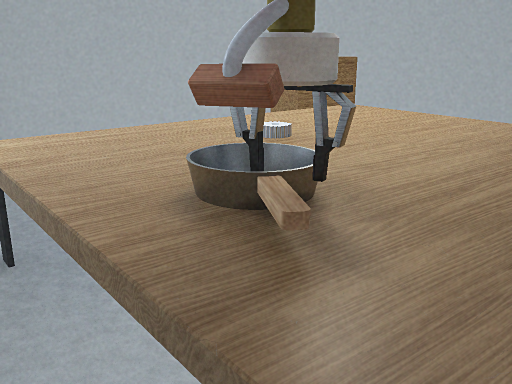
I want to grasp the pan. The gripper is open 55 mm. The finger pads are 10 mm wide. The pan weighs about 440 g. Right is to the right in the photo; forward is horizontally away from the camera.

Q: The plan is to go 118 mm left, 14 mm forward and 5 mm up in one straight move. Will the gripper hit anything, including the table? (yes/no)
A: yes
